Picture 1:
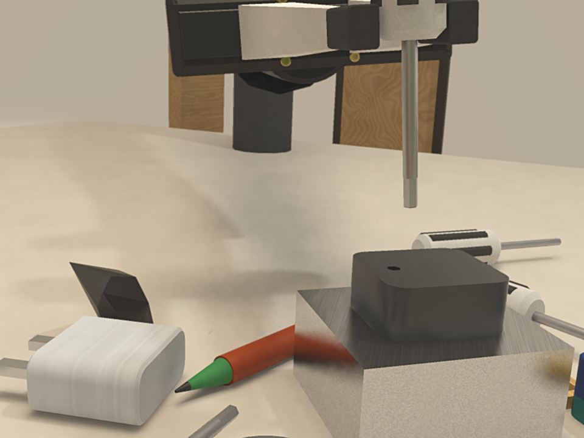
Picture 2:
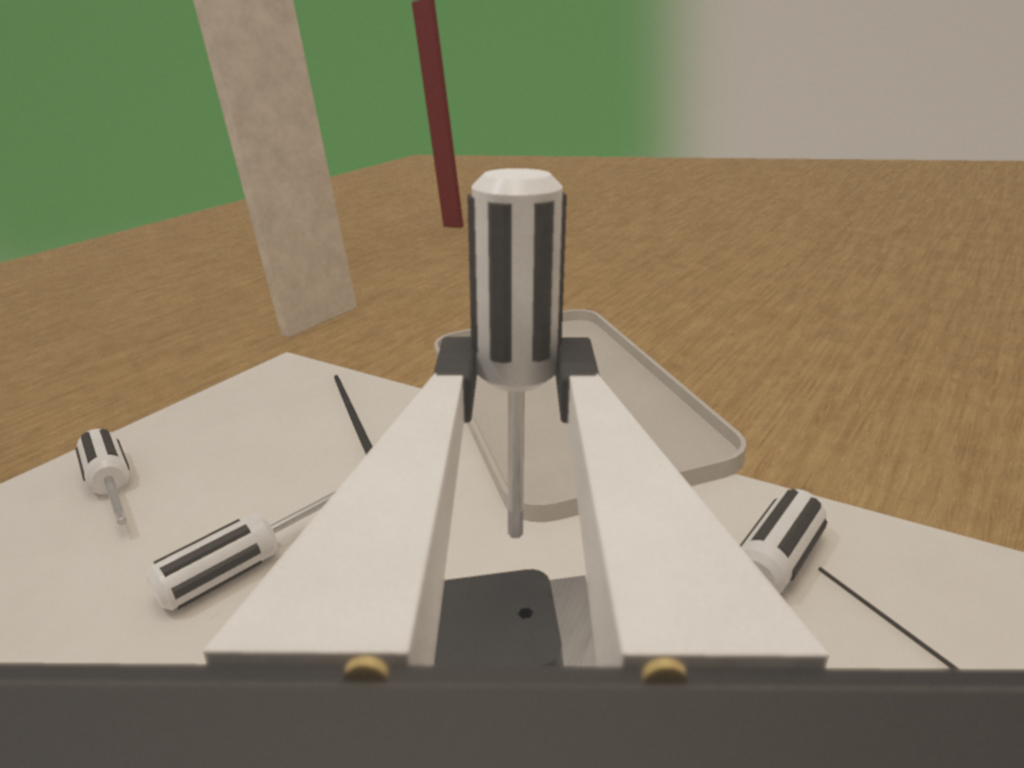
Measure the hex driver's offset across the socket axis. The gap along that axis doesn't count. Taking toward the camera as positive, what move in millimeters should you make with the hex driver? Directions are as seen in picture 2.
8.8 mm
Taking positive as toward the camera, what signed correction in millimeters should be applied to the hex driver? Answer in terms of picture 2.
+8.8 mm
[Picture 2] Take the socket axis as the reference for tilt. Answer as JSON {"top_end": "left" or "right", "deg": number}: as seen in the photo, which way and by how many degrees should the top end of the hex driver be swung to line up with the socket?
{"top_end": "left", "deg": 5.7}
